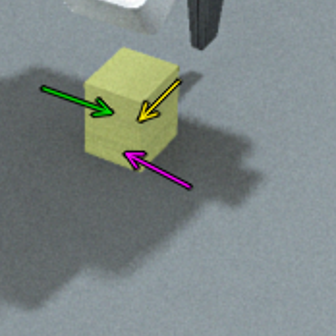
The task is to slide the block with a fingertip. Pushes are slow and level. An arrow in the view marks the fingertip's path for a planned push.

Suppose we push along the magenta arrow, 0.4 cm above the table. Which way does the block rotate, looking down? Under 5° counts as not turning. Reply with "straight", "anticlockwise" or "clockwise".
clockwise
